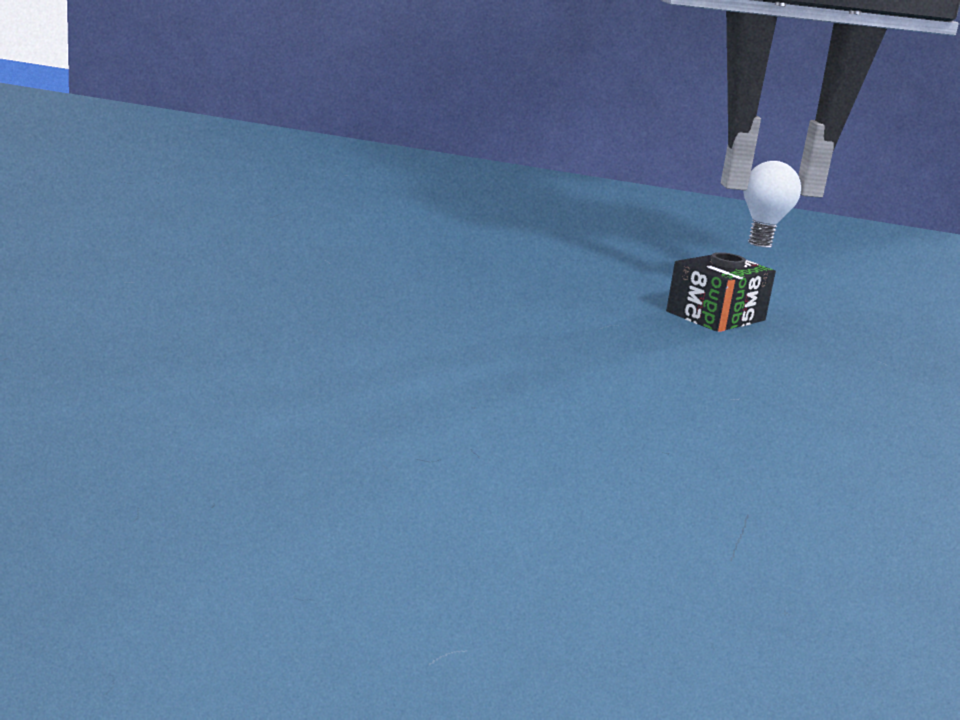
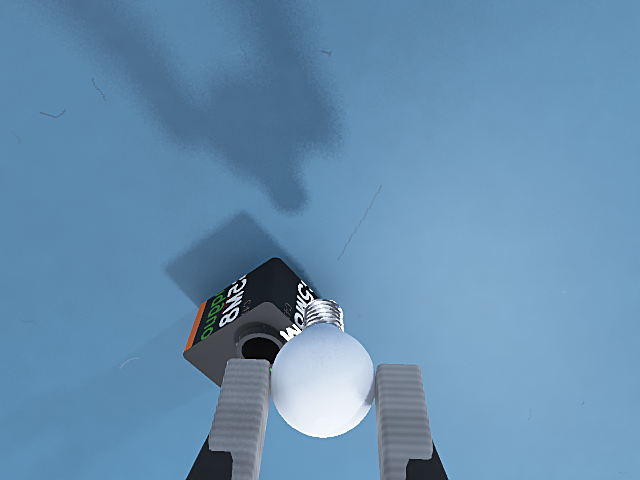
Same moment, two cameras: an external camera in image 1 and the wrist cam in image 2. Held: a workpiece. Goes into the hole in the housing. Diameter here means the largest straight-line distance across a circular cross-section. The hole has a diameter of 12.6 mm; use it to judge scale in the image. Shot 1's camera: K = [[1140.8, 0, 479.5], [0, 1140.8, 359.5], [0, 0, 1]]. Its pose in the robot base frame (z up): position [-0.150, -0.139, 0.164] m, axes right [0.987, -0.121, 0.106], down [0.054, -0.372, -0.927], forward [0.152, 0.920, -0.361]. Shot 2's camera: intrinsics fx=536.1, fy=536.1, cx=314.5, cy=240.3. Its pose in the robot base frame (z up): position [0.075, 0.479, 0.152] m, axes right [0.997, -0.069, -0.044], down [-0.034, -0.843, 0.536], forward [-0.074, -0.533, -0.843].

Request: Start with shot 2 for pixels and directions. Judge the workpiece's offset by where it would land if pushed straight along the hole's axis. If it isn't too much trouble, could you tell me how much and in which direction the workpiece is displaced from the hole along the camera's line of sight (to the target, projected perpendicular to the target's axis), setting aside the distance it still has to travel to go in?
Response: 21.1 mm toward the camera
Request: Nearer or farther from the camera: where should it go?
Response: farther
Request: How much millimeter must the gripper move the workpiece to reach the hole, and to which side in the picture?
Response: 17.5 mm to the left
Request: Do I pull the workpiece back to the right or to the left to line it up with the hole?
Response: left
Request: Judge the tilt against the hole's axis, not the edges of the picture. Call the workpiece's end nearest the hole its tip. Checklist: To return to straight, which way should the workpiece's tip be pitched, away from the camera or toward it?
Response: The tip should be pitched 2° toward the camera.
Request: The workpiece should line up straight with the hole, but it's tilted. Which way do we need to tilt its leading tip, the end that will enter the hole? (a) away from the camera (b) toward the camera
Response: b
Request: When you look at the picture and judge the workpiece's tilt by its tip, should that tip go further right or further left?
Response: The tip should go further right.
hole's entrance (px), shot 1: [728, 257]
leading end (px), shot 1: [759, 244]
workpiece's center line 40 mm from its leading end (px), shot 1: [777, 163]
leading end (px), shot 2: [322, 313]
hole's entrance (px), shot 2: [260, 351]
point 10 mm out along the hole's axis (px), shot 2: [256, 375]
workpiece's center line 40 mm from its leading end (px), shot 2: [323, 420]
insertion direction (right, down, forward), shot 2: [0.04, -0.54, 0.84]
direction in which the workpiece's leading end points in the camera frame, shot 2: [0.01, -0.51, 0.86]
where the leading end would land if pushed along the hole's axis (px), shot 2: [323, 307]
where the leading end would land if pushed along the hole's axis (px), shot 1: [758, 249]
